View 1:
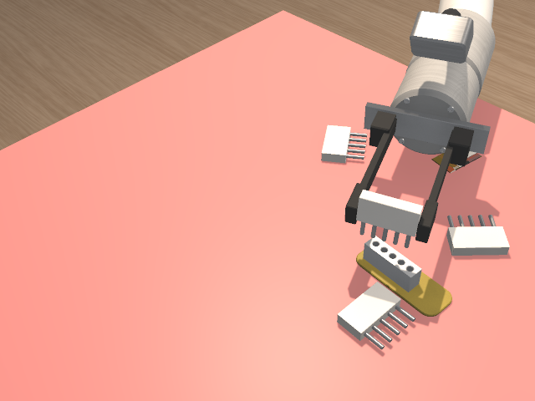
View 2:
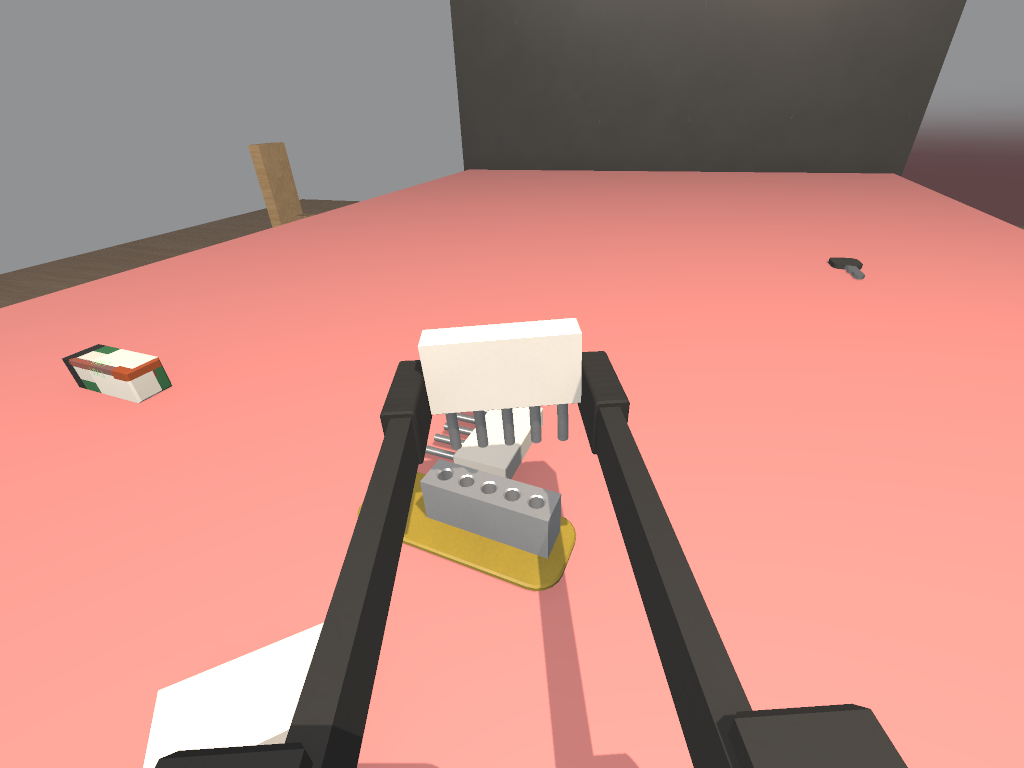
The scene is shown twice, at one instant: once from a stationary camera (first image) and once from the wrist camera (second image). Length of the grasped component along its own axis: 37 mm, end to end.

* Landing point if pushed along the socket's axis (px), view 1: (381, 255)
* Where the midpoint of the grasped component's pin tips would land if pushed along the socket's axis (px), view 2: (511, 481)
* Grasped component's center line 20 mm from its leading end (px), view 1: (387, 219)
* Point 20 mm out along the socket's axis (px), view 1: (395, 236)
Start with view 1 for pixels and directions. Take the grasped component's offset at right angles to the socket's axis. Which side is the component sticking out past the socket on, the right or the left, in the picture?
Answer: left
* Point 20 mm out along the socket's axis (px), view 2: (484, 437)
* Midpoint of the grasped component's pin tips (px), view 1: (383, 239)
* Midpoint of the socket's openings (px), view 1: (392, 255)
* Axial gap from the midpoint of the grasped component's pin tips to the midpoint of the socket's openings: 16 mm
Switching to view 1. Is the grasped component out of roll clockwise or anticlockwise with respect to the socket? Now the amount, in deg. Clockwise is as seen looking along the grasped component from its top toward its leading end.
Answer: 26.4° anticlockwise
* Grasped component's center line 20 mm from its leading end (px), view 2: (504, 386)
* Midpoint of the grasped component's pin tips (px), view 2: (509, 442)
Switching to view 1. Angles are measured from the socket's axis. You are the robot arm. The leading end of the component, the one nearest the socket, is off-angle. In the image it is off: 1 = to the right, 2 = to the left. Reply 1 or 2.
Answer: 2
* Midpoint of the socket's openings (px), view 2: (489, 487)
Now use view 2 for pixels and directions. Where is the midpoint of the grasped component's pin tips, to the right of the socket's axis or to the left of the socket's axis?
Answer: Right
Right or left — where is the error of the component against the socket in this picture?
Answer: Right
